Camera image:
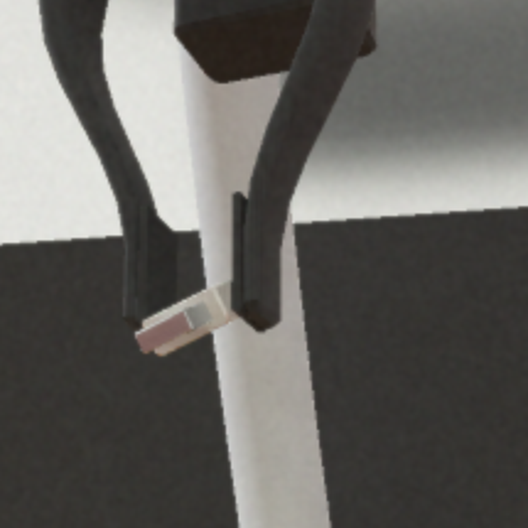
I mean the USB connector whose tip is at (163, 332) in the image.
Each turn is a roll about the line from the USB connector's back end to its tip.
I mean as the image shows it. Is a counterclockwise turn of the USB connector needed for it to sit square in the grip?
no
